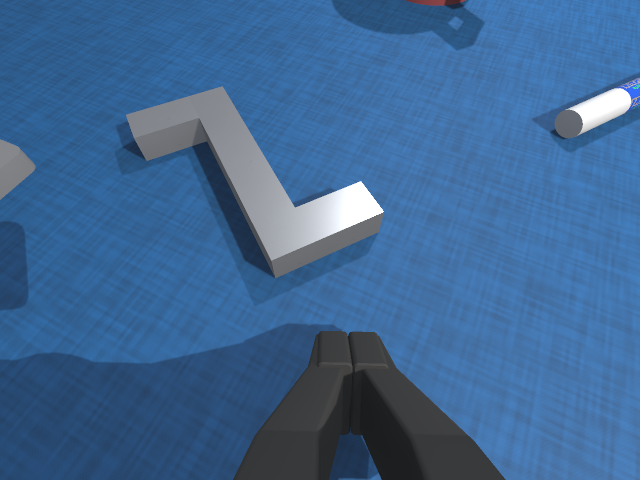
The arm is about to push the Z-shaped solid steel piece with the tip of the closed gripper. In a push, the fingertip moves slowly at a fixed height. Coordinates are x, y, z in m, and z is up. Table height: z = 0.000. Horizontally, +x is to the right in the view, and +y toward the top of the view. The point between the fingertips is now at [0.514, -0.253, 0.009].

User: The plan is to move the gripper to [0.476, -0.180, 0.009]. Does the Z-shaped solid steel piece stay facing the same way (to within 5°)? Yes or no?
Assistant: Yes
